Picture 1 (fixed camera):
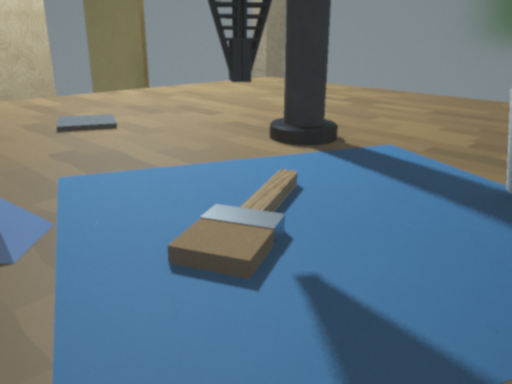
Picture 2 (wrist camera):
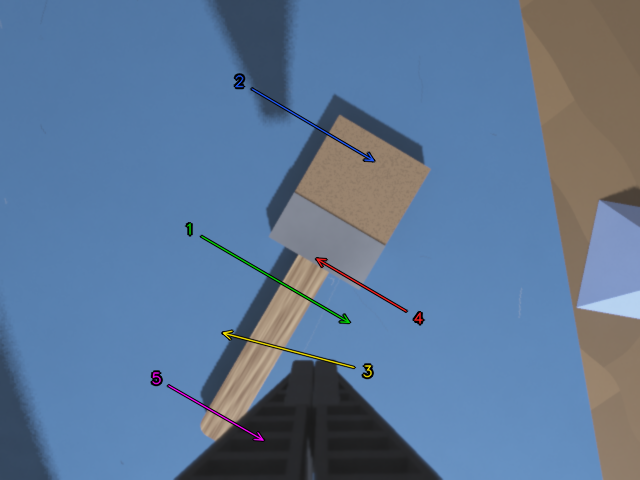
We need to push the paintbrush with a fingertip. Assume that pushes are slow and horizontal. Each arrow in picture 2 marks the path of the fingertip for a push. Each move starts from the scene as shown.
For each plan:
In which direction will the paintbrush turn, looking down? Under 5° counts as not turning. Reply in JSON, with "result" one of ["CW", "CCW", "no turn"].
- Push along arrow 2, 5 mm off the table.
{"result": "CW"}
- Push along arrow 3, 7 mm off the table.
{"result": "CW"}
